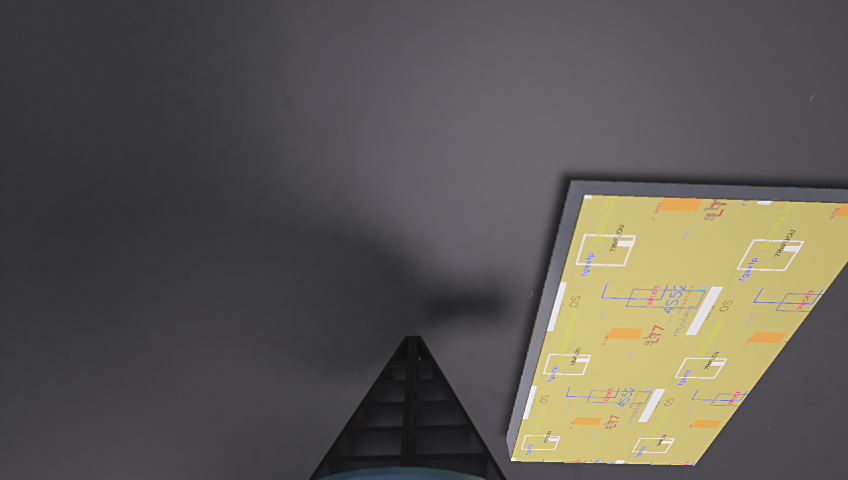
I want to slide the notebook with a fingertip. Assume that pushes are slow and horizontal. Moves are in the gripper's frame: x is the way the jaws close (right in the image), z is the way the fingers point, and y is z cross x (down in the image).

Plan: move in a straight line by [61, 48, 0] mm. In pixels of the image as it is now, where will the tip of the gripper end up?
[559, 417]

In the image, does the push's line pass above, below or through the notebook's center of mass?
Below it

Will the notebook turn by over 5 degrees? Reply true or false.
true

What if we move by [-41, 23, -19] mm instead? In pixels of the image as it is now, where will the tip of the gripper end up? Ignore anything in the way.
[305, 432]

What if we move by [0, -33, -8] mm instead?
[406, 289]

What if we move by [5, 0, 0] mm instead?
[428, 344]

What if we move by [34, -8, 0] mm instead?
[504, 327]
